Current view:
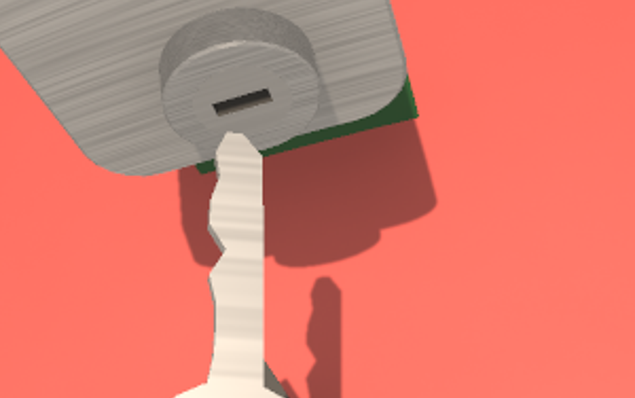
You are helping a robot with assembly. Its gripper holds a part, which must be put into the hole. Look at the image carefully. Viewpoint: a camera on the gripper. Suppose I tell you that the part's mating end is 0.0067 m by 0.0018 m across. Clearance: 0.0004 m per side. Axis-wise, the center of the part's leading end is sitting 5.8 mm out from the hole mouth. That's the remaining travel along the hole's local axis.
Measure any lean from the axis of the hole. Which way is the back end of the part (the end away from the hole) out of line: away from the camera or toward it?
Away from the camera

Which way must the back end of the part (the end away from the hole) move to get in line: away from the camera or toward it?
Toward it

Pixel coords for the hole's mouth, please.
[242, 102]

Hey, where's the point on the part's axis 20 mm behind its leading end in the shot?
[233, 285]

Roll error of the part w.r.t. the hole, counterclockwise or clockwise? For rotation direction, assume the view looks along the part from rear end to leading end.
Clockwise

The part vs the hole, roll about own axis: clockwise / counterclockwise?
Clockwise

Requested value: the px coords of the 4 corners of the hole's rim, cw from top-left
[211, 104], [267, 87], [273, 101], [218, 116]

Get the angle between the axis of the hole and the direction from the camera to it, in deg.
45.6

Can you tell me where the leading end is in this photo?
[233, 136]

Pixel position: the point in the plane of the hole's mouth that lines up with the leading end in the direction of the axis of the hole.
[229, 103]

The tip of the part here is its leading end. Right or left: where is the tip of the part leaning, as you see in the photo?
right

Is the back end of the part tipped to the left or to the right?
left

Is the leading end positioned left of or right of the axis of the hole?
Left

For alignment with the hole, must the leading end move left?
No

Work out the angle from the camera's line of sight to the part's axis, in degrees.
58.1

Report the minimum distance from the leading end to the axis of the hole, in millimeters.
2
